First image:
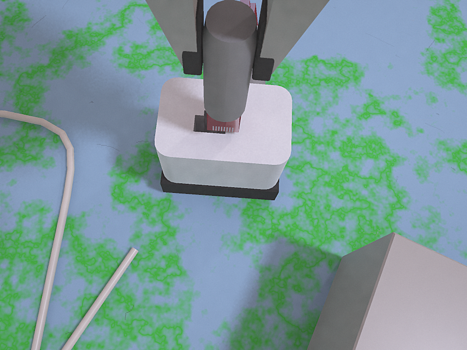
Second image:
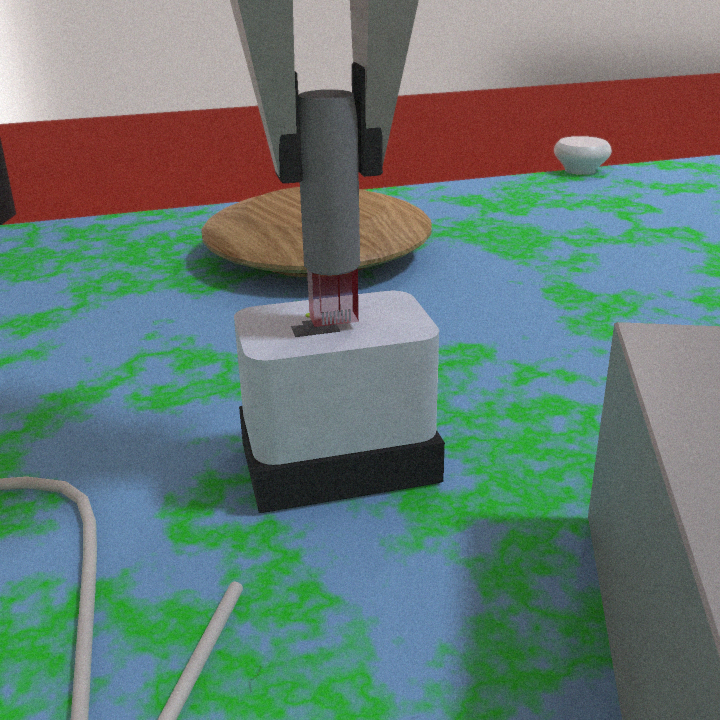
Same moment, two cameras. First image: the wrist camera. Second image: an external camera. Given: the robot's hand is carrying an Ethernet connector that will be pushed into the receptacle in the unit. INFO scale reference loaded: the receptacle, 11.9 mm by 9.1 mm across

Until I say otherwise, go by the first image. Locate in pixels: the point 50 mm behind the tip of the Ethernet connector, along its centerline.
x=229, y=37
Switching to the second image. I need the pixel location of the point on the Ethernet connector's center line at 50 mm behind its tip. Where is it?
x=327, y=123
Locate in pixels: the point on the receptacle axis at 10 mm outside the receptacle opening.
x=313, y=293
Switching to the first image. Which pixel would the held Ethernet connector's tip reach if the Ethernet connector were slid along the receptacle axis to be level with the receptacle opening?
x=223, y=125
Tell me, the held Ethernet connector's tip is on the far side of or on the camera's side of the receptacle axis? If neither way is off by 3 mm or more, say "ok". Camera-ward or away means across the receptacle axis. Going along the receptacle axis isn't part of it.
ok
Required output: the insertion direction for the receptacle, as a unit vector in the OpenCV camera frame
[-0.06, 0.33, 0.94]
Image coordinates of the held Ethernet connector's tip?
x=223, y=123
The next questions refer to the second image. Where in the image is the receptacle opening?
x=315, y=328
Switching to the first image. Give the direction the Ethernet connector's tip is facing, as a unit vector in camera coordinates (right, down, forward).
[-0.06, 0.33, 0.94]
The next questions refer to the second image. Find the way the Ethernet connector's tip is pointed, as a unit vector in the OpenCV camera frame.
[0.02, 0.89, 0.46]
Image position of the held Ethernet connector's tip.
x=333, y=319
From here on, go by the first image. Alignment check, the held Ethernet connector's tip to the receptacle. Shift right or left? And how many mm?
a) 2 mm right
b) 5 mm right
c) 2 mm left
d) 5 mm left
d
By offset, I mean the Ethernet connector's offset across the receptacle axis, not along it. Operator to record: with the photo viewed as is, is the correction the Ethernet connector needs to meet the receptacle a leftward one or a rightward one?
Leftward
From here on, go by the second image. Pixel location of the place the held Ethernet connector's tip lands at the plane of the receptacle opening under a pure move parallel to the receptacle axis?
x=334, y=326
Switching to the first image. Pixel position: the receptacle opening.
x=210, y=124
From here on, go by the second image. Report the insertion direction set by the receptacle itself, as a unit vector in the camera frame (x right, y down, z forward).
[0.02, 0.89, 0.46]
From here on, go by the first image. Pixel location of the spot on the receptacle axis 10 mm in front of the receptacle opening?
x=210, y=111
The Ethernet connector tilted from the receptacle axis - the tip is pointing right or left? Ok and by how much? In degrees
0.0°
